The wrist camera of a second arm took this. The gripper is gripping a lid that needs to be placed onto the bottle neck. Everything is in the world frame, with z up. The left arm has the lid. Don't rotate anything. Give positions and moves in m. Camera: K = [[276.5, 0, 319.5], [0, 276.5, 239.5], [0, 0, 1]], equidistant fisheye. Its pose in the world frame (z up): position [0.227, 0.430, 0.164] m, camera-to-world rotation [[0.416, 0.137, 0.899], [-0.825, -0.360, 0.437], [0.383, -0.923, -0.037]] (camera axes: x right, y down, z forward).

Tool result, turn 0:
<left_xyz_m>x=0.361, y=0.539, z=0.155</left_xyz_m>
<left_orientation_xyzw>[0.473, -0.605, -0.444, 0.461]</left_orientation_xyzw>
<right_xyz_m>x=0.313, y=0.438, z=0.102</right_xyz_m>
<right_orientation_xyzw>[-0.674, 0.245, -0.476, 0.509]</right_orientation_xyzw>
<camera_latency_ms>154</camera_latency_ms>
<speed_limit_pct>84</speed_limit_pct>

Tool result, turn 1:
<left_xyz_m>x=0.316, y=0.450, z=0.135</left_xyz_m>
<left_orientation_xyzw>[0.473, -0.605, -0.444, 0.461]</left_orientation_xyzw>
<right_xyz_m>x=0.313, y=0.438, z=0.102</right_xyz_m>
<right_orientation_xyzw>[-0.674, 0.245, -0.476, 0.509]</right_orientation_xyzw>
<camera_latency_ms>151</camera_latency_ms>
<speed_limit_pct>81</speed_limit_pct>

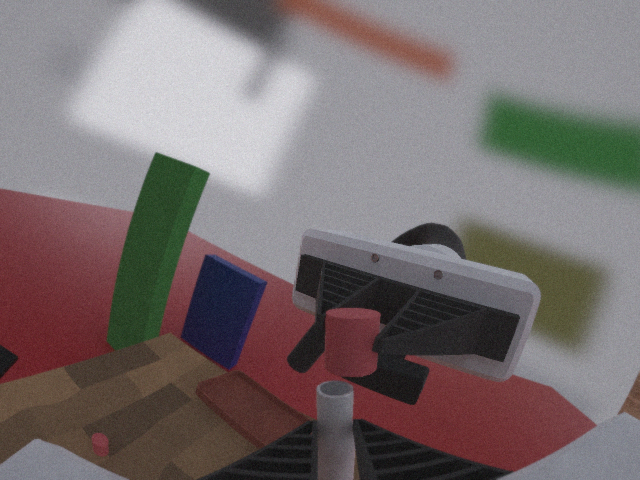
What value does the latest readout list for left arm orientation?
[0.473, -0.605, -0.444, 0.461]

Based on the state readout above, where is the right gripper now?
x=0.313, y=0.438, z=0.102

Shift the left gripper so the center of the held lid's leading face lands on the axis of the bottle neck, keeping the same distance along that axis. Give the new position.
x=0.308, y=0.452, z=0.133
